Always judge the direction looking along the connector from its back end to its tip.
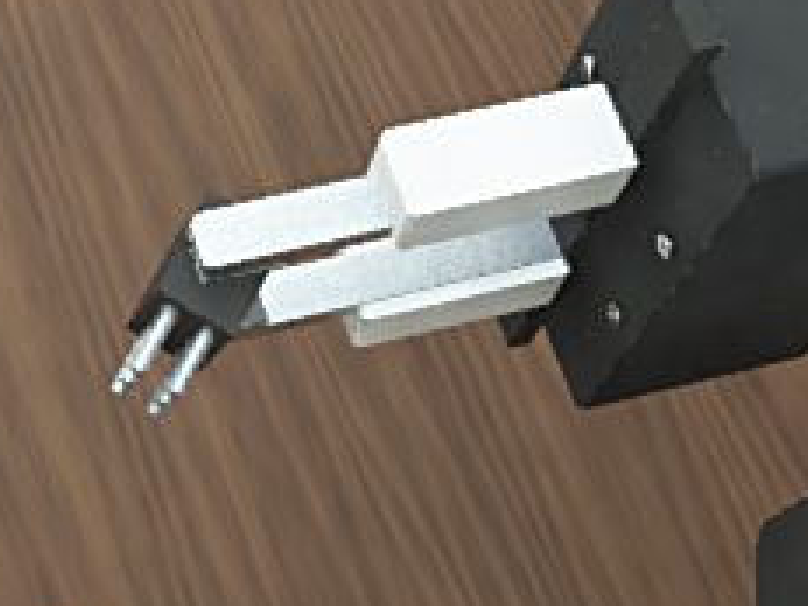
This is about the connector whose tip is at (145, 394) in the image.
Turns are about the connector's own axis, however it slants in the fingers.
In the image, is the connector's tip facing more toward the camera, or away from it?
Toward
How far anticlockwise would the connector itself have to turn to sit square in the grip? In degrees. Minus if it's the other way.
-12
